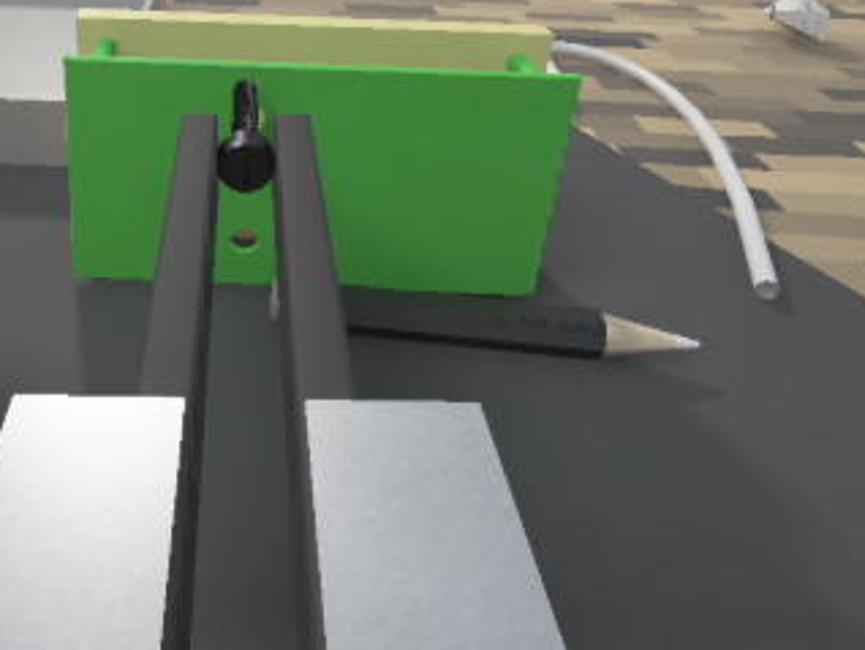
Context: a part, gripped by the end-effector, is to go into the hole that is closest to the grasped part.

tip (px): x=244, y=89
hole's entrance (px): x=250, y=118
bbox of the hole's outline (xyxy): [234, 104, 265, 132]
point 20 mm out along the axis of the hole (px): x=250, y=161
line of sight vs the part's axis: 19 degrees
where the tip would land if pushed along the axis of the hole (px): x=244, y=87
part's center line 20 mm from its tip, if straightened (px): x=244, y=130

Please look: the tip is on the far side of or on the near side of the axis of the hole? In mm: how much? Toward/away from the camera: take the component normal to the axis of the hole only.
7.1 mm to the near side

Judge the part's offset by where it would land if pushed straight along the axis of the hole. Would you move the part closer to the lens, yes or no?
No

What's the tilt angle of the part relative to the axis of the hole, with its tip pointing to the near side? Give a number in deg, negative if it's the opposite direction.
-2

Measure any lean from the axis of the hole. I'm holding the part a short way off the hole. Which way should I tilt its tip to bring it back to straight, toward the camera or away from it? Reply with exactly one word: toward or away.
toward

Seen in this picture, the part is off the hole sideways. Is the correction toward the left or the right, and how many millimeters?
Toward the right, 1.1 mm
